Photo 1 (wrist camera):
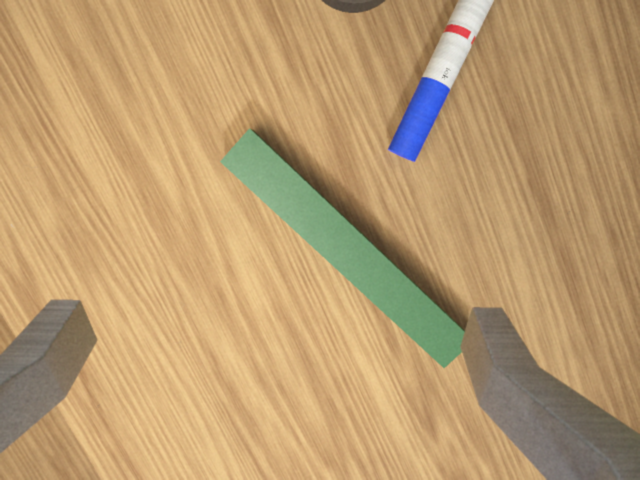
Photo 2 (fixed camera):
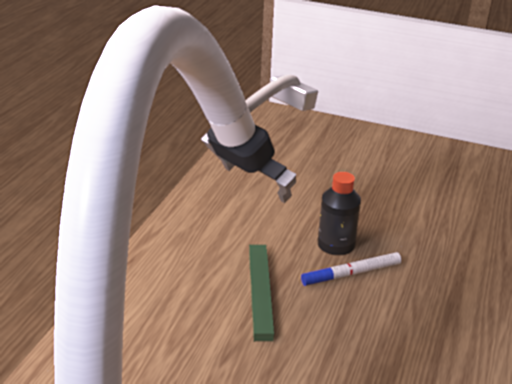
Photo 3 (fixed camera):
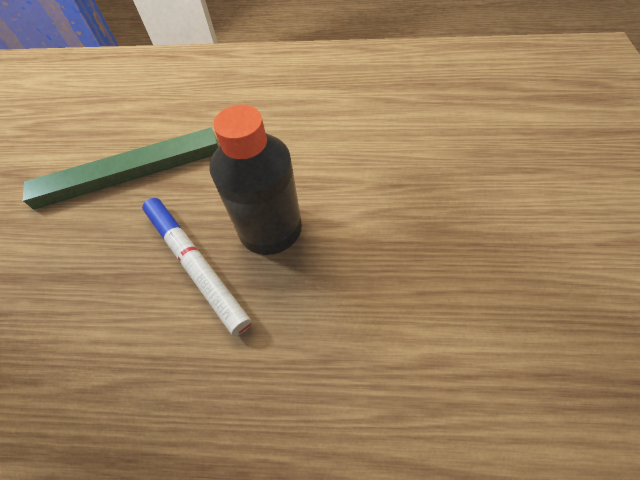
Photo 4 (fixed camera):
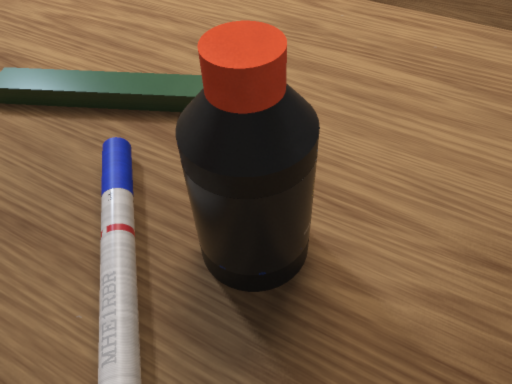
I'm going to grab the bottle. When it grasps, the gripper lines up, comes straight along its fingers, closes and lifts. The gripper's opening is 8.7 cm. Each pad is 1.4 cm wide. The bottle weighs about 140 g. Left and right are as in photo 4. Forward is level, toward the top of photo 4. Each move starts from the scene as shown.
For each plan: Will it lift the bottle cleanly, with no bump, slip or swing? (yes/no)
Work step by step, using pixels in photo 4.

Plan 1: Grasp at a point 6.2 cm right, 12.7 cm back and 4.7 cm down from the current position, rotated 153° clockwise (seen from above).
Open fingertips: [167, 146] and [297, 4]
Their height above the table: 10.3 cm
Way in: clear.
The fingers overlap it by 1.1 cm from their tips.
Width at the pads: 2.7 cm
Once gripped, the pads press on it head-on.
Weight: about 140 g
Center of mass: [250, 181]
The pads can hold that.
Answer: yes

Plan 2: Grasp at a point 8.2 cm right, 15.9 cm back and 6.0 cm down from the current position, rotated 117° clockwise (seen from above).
Open fingertips: [283, 77] and [358, 290]
Their height above the table: 9.0 cm
Way in: a finger hits the bottle at [272, 61].
Answer: no

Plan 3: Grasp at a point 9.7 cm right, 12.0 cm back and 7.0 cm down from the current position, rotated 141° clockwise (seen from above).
Open fingertips: [323, 187] and [358, 41]
Their height above the table: 8.1 cm
Way in: clear.
Between the pads: nothing. They close 0.5 cm short of it.
Answer: no

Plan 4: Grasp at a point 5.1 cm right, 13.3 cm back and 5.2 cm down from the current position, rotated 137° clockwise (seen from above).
Open fingertips: [167, 189] and [238, 22]
Their height above the table: 9.8 cm
Way in: clear.
The fingers overlap it by 1.6 cm from their tips.
Width at the pads: 2.9 cm
Once gripped, the pads press on it about 5° from head-on.
Weight: about 140 g
Center of mass: [250, 181]
The pads can hold that.
Answer: yes

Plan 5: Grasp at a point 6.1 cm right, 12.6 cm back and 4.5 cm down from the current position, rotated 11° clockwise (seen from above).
Open fingertips: [107, 93] and [357, 23]
Their height above the table: 10.5 cm
Way in: clear.
The fingers overlap it by 0.8 cm from their tips.
Width at the pads: 2.7 cm
Once gripped, the pads press on it head-on.
Weight: about 140 g
Center of mass: [250, 181]
The pads can hold that.
Answer: yes

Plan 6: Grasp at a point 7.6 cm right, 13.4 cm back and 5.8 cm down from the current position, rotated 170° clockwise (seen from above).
Open fingertips: [189, 173] and [365, 48]
Their height above the table: 9.3 cm
Way in: clear.
The fingers overlap it by 1.0 cm from their tips.
They only catch its edge, so the first finger pushes it aside.
Answer: no
